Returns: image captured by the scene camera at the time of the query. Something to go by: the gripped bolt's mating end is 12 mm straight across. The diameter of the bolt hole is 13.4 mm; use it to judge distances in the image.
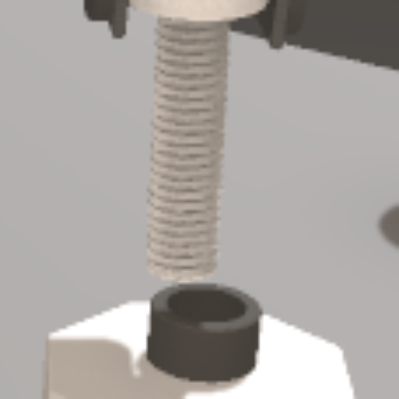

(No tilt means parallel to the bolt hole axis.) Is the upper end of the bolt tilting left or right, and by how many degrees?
Left, 2 degrees
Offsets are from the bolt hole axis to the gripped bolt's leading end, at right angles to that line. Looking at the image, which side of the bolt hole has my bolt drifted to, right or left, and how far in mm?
Left, 5 mm
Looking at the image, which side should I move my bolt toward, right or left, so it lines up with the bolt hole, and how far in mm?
Right, 5 mm
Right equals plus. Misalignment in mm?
-5 mm
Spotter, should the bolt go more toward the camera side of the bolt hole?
No
